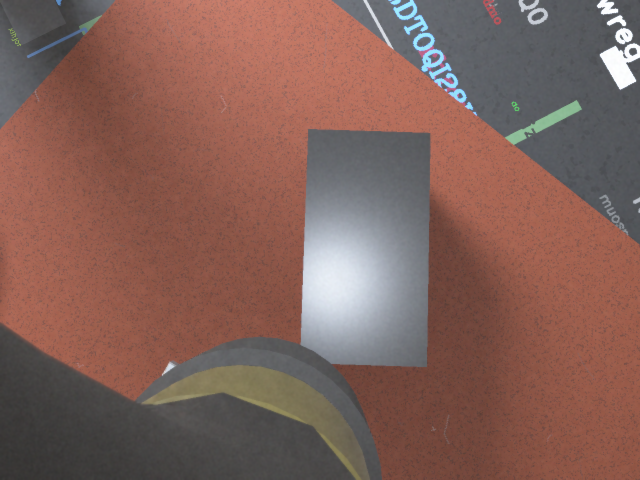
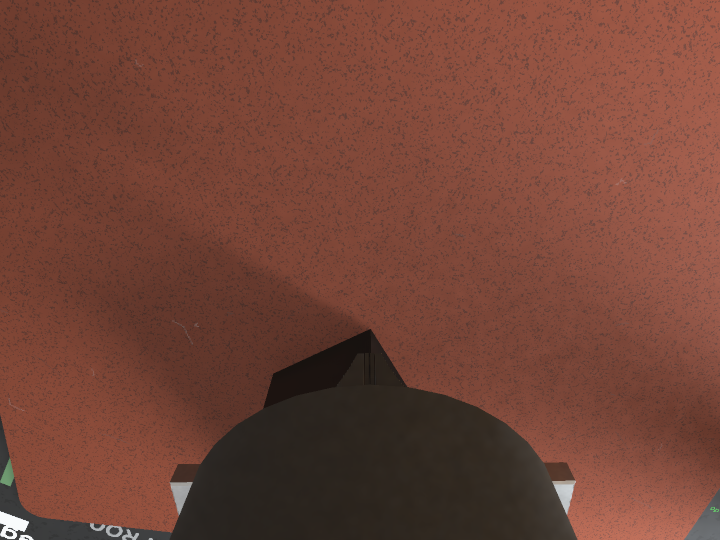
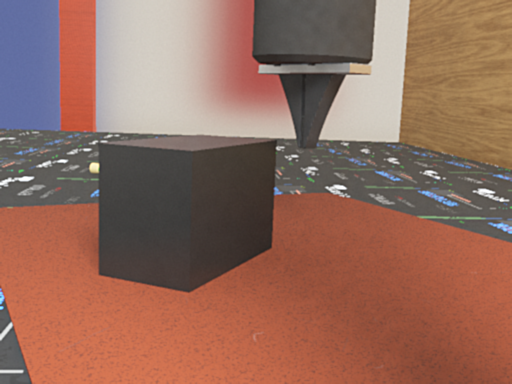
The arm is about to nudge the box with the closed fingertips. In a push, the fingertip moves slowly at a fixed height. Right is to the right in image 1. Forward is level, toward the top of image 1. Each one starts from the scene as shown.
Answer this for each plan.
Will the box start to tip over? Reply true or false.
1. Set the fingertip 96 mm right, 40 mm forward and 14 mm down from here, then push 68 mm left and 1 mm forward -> false
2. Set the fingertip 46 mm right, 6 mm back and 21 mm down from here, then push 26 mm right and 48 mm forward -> false
